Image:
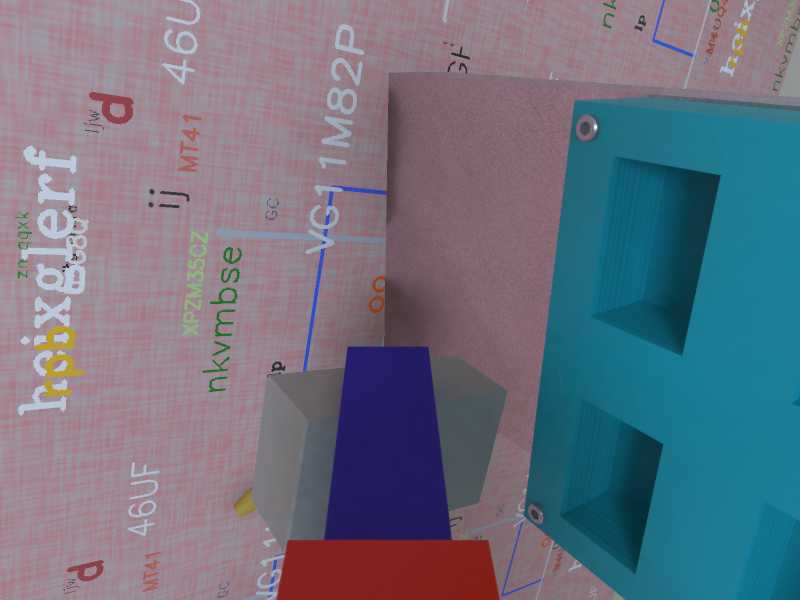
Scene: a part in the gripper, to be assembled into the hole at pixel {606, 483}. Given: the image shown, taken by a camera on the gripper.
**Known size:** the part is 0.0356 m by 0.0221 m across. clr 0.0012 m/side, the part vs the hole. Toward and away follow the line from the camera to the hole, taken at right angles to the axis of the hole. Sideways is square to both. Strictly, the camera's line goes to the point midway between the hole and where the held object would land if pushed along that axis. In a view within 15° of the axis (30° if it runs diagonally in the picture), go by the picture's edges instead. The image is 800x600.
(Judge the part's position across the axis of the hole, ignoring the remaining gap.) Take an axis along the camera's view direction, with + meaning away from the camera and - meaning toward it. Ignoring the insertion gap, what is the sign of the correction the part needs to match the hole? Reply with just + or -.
-
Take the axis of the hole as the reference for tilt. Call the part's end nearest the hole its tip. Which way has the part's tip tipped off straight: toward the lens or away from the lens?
Away from the lens, by 7°.
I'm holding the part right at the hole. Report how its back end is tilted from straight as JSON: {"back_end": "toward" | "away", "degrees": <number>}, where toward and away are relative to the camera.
{"back_end": "toward", "degrees": 7}
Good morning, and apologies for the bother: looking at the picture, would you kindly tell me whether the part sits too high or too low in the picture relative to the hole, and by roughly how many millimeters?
Too high, by 27.1 mm
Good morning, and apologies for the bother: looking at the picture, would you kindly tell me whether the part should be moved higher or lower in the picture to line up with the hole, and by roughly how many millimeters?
Lower, by 27.1 mm
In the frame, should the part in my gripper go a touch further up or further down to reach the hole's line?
down
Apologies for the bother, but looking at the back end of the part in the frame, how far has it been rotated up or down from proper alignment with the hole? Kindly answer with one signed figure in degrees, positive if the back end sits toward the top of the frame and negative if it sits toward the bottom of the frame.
+7°
